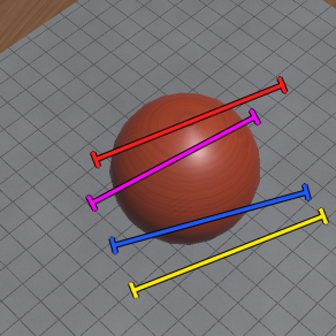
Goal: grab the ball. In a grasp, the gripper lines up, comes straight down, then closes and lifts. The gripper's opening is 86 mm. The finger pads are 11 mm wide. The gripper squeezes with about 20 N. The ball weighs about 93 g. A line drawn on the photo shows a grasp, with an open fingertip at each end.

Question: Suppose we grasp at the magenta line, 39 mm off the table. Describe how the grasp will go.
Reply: It's held firmly, and lifts cleanly.
